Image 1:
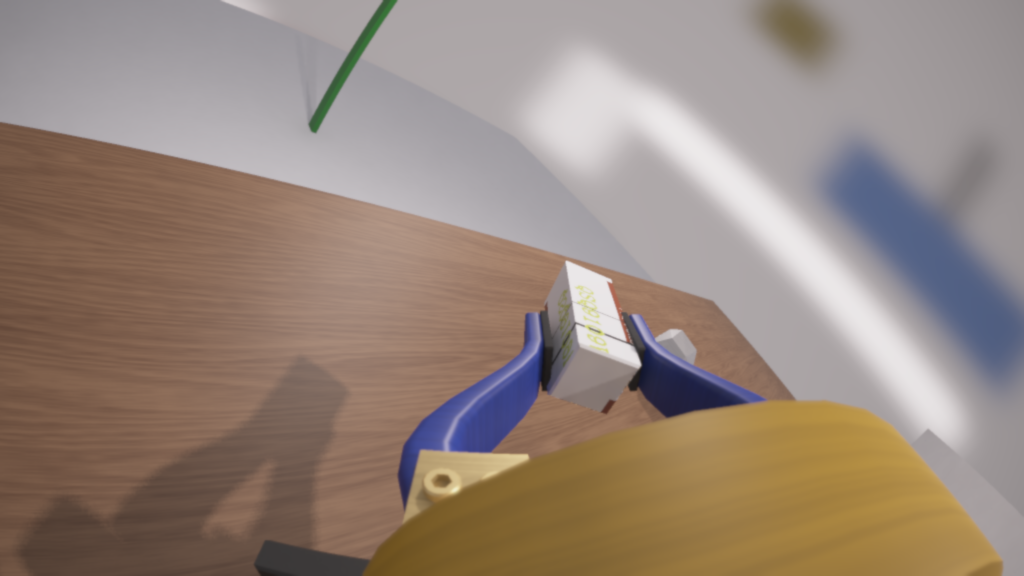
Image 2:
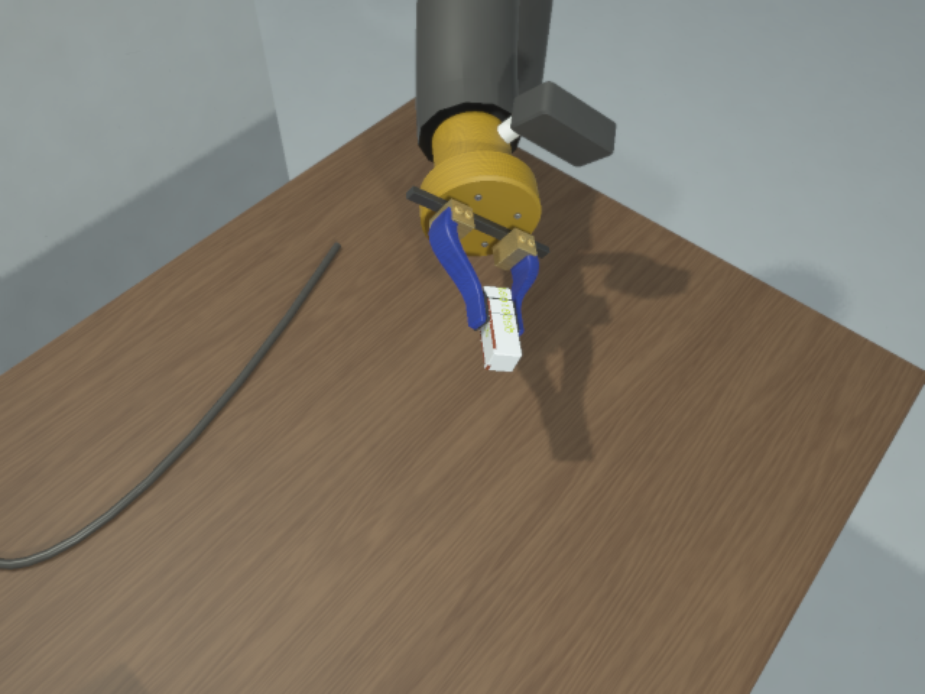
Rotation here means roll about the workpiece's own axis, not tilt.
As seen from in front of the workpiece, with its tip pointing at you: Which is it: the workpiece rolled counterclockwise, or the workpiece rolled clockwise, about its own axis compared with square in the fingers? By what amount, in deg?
21° counterclockwise

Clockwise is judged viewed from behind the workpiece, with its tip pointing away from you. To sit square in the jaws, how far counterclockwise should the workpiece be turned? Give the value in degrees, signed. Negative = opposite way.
+21

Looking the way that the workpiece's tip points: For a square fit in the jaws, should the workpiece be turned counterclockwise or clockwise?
Counterclockwise

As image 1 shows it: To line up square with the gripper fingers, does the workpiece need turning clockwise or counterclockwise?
Counterclockwise
